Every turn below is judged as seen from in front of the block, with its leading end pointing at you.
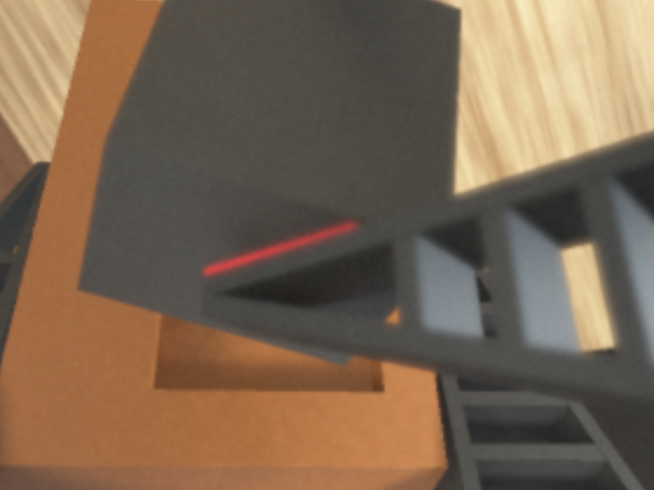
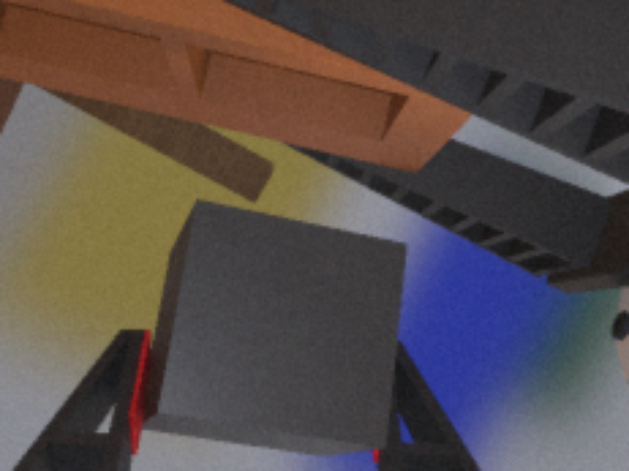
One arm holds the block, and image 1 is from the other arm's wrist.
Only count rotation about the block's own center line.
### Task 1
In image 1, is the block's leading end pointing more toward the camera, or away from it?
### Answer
away
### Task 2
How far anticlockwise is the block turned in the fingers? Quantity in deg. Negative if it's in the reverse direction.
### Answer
11.7
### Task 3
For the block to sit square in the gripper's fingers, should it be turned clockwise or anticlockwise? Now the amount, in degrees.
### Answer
clockwise, 11.7 deg
